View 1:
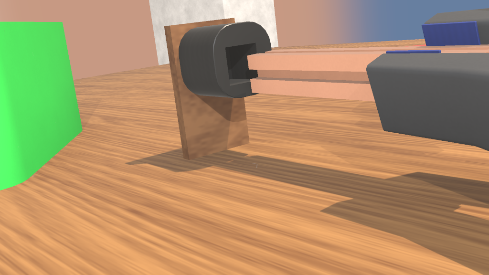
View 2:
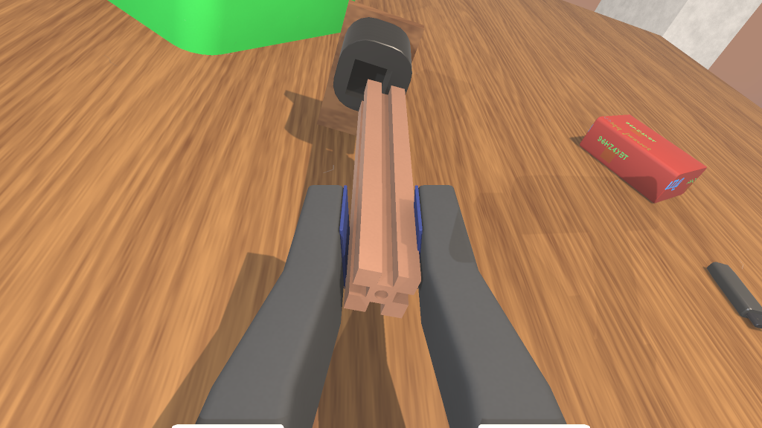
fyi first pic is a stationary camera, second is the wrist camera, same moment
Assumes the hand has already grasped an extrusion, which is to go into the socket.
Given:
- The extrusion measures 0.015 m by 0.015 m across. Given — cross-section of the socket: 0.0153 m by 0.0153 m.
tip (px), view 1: [263, 70]
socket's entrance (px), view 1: [242, 64]
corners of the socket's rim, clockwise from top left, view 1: [225, 47], [255, 42], [259, 79], [230, 85]
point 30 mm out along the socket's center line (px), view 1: [291, 63]
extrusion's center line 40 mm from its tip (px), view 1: [336, 72]
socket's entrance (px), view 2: [368, 82]
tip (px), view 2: [381, 101]
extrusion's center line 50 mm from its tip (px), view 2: [381, 174]
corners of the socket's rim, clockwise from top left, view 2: [355, 58], [392, 71], [380, 105], [344, 94]
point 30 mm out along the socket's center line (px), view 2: [364, 118]
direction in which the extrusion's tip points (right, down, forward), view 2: [0.00, -0.65, 0.76]
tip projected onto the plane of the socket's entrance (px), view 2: [381, 96]
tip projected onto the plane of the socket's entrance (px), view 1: [257, 70]
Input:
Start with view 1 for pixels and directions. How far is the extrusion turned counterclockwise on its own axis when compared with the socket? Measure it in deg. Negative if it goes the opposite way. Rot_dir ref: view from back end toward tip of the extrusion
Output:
1.7
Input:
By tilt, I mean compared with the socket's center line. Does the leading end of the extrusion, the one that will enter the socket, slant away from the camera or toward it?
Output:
toward
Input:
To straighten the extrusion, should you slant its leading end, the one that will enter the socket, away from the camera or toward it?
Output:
away
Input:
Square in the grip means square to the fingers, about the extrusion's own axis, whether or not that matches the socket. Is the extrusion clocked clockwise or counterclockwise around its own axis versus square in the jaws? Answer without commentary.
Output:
clockwise
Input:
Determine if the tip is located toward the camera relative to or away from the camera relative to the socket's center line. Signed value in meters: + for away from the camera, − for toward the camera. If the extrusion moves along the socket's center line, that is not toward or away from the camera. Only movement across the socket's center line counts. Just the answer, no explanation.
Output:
0.007
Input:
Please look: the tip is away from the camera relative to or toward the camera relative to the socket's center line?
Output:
away
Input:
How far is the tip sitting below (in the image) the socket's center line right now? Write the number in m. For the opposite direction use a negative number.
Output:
0.003
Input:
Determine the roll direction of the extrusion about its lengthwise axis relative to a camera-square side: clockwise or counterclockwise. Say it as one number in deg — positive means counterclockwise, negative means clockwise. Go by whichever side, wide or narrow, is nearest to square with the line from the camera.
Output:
11.4
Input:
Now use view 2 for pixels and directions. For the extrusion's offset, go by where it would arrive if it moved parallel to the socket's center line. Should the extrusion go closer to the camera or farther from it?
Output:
Closer
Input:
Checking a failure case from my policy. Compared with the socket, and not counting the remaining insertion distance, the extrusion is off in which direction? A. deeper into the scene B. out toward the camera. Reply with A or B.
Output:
A
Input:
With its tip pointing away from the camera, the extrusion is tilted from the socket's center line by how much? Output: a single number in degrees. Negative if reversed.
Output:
-1.2
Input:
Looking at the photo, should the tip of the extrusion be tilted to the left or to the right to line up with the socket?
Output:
To the right.
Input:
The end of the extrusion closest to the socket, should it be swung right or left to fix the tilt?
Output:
It should be swung right.
